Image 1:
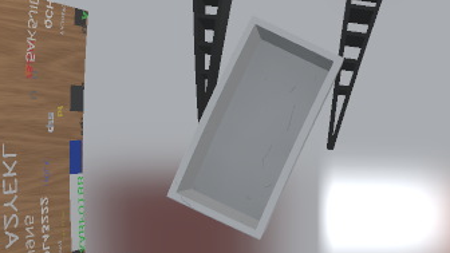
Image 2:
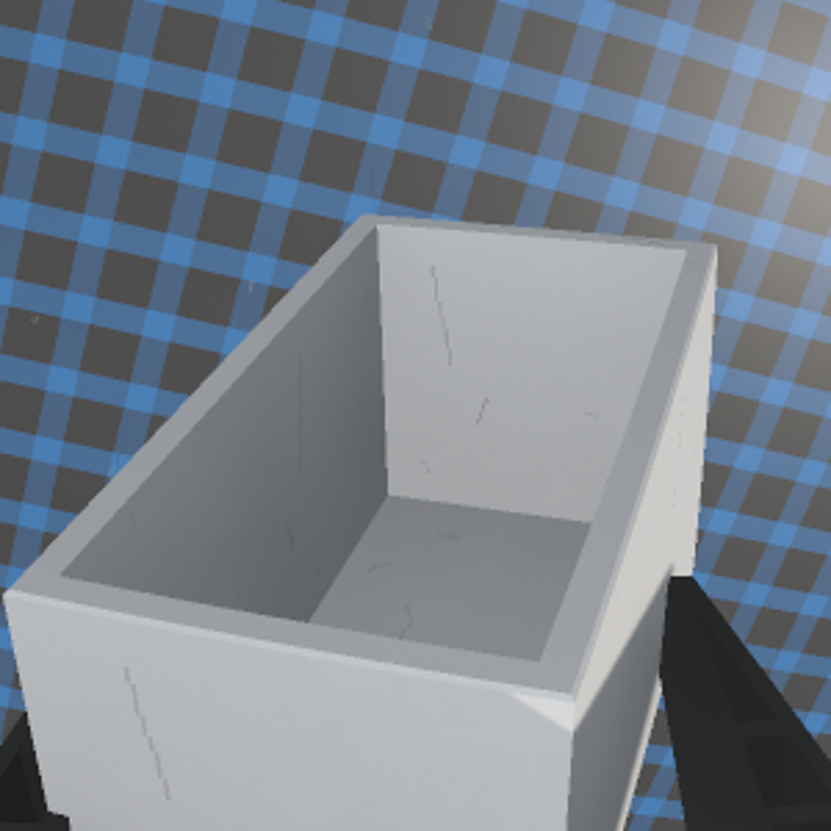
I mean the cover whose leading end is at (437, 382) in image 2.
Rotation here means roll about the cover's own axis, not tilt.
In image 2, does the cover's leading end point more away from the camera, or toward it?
Toward
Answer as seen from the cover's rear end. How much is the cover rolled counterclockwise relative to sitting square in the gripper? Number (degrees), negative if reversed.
+19
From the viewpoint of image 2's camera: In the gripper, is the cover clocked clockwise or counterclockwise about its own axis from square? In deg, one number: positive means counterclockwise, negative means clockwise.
-19
